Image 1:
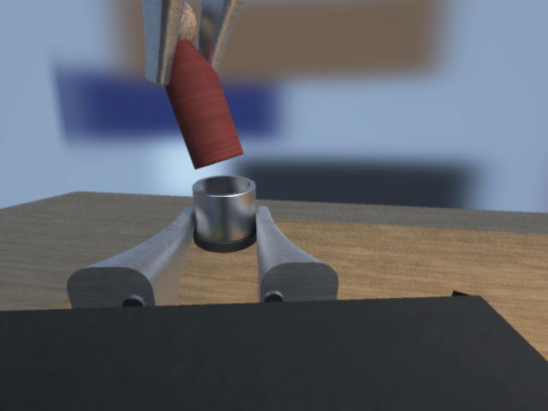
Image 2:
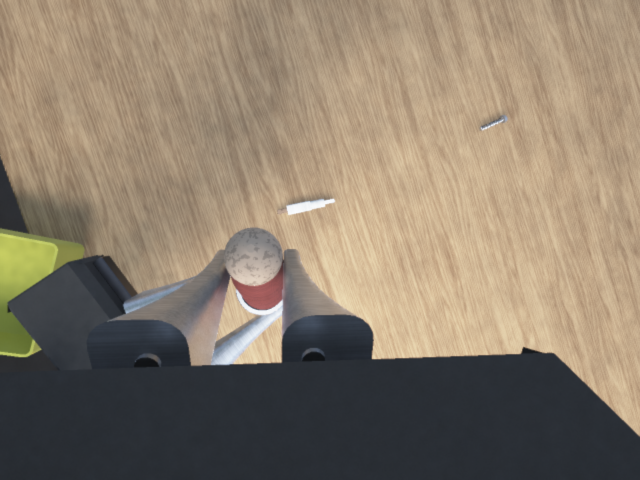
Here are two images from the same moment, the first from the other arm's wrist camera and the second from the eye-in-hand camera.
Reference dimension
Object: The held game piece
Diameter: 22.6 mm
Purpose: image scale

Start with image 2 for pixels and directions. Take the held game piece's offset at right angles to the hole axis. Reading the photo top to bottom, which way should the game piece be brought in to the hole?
Toward the bottom
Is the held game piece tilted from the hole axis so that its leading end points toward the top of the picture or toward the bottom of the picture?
down
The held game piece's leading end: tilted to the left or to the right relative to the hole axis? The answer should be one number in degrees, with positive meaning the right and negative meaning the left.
-2
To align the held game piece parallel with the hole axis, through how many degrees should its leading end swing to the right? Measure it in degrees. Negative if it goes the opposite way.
2
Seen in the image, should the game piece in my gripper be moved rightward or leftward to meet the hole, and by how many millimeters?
Leftward, 2 mm
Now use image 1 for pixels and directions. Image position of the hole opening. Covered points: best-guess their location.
(224, 184)
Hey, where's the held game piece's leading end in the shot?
(219, 161)
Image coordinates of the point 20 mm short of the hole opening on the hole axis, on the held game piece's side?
(222, 139)
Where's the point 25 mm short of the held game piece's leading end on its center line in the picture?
(200, 105)
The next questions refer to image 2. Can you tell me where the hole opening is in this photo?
(262, 289)
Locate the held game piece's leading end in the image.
(263, 287)
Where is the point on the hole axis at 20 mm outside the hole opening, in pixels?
(258, 299)
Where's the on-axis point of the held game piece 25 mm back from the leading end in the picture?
(260, 276)
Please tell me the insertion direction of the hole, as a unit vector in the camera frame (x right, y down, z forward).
[-0.06, -0.09, 0.99]
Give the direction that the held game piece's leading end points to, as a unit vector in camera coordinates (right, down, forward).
[-0.09, 0.30, 0.95]
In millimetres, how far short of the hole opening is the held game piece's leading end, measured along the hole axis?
9 mm
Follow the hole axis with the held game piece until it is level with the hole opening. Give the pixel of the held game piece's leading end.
(265, 283)
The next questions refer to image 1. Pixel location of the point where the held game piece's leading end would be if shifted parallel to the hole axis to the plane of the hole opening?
(220, 182)
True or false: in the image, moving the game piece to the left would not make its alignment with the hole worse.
False
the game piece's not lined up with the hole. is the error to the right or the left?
to the left
